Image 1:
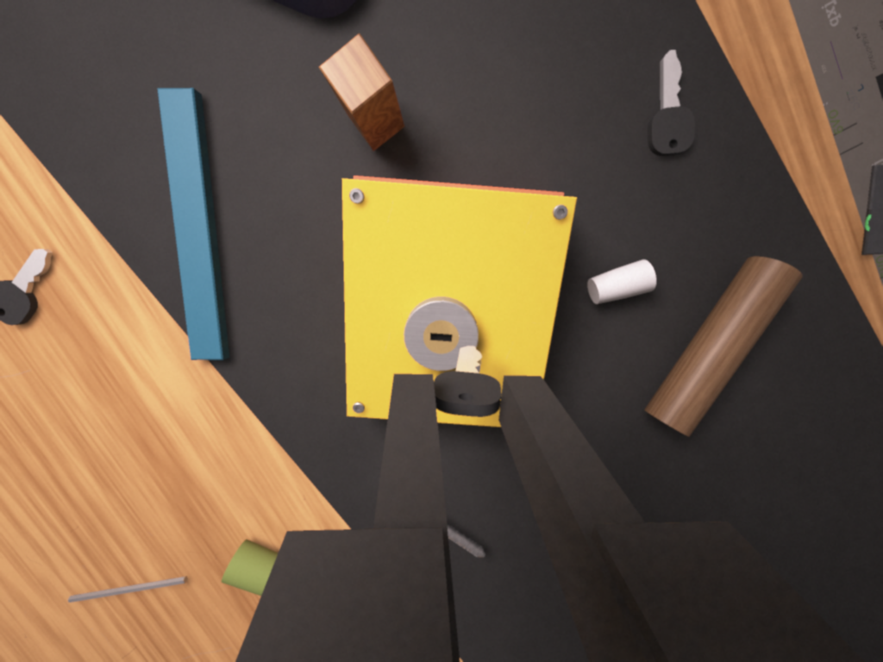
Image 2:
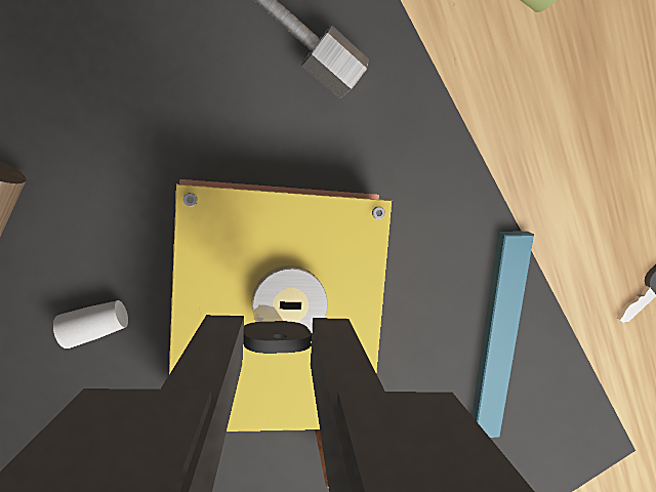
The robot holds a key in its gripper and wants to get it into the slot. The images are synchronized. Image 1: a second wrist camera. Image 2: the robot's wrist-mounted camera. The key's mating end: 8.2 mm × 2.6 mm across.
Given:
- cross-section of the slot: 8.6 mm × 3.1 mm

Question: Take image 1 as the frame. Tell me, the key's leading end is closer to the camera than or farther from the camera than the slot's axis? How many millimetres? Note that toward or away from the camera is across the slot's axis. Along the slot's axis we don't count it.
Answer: Farther, 2 mm

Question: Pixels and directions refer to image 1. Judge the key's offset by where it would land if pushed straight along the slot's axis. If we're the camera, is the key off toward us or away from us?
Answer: away from us

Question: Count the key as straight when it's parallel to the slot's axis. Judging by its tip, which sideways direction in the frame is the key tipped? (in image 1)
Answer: Right

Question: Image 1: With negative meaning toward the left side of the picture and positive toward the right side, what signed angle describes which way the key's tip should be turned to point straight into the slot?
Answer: -5°

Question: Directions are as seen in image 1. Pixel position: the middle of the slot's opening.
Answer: (441, 337)

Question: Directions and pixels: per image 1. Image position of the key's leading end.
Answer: (471, 349)

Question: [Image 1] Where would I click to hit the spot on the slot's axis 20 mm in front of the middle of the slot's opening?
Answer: (439, 357)

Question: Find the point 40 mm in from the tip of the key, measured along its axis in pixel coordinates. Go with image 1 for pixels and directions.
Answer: (465, 403)

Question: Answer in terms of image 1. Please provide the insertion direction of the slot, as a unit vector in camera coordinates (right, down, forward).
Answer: [0.01, -0.35, 0.94]

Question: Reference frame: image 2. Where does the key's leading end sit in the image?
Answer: (261, 308)

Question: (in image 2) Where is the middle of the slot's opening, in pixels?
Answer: (290, 305)

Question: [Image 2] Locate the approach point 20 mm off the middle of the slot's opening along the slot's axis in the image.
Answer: (296, 319)

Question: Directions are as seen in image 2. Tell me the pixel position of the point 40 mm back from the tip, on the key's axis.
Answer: (280, 343)

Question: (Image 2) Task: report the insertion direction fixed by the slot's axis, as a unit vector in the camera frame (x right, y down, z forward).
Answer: [-0.18, -0.12, 0.98]

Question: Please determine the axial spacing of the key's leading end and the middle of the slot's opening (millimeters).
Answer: 9 mm

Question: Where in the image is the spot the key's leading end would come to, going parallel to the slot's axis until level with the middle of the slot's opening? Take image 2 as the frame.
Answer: (260, 302)

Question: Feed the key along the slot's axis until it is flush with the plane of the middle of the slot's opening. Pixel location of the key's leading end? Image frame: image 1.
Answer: (470, 341)

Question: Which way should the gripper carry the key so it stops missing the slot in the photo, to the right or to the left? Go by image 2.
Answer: It should carry it to the right.

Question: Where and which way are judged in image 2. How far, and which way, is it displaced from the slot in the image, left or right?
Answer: 12 mm left
